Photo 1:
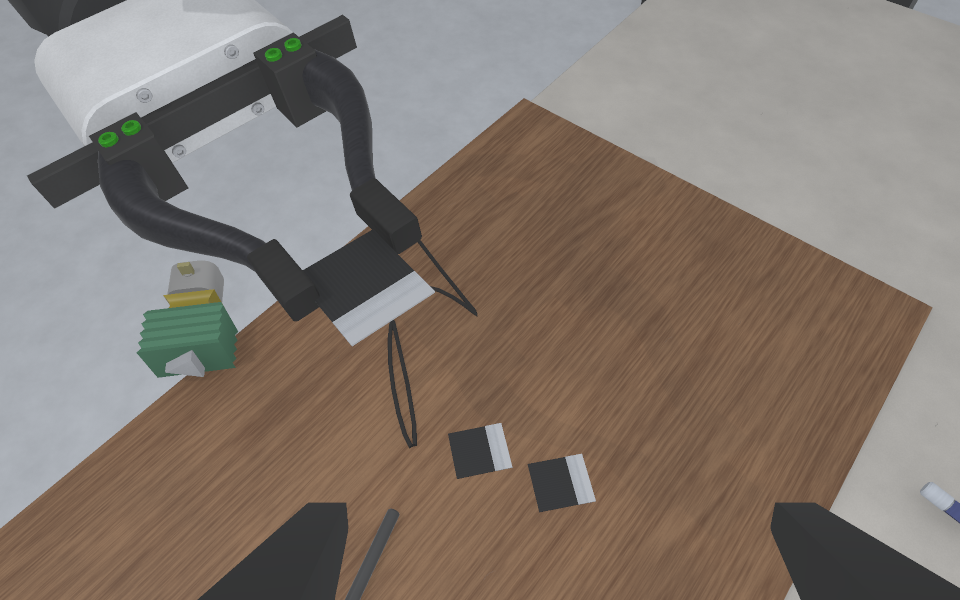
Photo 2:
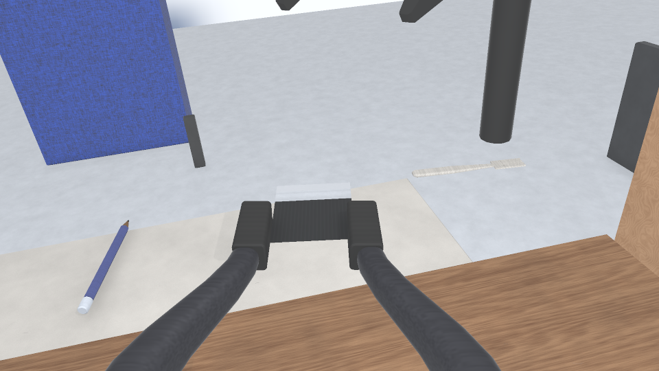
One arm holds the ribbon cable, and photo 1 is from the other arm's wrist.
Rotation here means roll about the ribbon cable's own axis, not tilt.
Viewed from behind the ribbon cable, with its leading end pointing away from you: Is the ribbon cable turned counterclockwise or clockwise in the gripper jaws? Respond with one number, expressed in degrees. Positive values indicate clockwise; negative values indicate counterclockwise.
-3.2
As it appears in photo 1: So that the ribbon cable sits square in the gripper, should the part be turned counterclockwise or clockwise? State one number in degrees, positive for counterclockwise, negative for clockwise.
3.2
